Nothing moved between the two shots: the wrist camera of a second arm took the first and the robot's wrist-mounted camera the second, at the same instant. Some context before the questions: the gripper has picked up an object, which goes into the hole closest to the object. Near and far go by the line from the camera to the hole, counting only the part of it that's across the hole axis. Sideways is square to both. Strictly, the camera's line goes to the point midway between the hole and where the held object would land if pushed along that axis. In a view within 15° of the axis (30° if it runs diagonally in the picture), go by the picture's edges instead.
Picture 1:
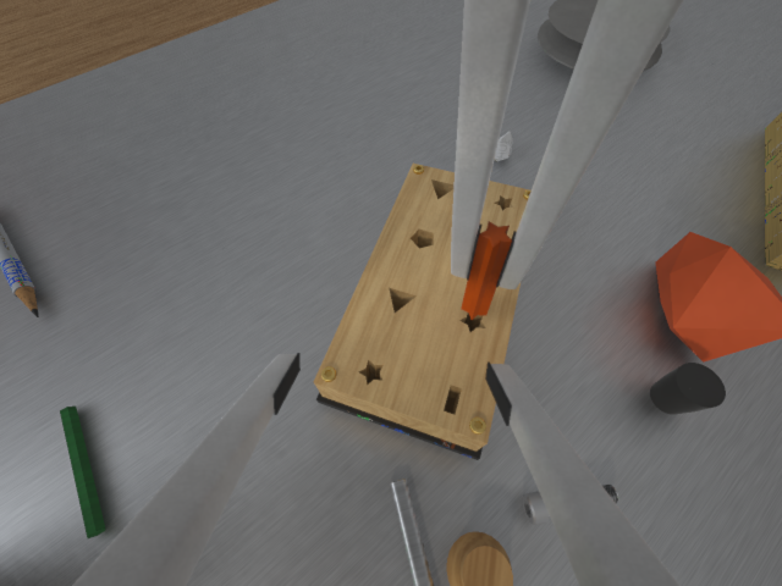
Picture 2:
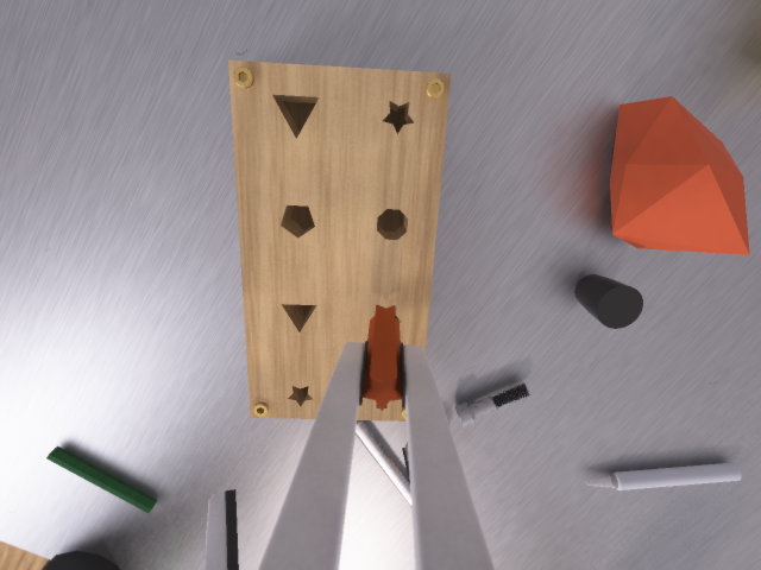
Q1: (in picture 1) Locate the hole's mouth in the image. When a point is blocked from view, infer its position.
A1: [473, 320]

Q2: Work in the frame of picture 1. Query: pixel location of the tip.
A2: [474, 309]

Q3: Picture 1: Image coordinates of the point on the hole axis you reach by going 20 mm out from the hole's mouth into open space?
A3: [481, 301]

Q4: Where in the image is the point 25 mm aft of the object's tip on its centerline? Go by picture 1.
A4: [482, 281]

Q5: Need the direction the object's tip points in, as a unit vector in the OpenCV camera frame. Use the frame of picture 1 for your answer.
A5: [0.05, 0.51, 0.86]

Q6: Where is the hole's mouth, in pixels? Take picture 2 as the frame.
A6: [387, 317]

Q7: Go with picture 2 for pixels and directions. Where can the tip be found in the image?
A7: [384, 315]

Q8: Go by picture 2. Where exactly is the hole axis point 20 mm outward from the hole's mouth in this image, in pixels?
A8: [389, 337]

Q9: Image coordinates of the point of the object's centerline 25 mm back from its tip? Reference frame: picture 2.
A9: [384, 342]

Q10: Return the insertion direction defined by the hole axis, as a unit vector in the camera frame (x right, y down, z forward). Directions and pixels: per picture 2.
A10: [-0.03, -0.30, 0.95]

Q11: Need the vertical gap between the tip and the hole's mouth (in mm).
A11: 5.6

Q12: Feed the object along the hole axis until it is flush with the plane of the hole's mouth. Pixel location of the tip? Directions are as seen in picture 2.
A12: [384, 310]

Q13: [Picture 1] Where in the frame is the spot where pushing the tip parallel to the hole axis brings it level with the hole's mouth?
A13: [472, 314]

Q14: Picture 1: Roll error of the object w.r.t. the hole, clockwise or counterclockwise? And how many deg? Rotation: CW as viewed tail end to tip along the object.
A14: 0.4° counterclockwise

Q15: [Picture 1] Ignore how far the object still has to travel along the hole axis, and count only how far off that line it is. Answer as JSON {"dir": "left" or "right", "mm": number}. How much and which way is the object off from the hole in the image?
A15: {"dir": "left", "mm": 1.7}

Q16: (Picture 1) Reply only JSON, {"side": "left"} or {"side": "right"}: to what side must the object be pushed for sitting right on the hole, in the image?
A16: {"side": "right"}

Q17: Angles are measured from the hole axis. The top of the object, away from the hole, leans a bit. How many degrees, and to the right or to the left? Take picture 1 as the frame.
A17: 2.7° to the left

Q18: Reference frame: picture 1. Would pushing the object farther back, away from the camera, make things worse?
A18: Yes

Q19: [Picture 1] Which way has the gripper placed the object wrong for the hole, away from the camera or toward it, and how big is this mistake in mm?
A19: Away from the camera, 2.8 mm.

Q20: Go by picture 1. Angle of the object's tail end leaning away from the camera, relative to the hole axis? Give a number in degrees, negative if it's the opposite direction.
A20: 0.3
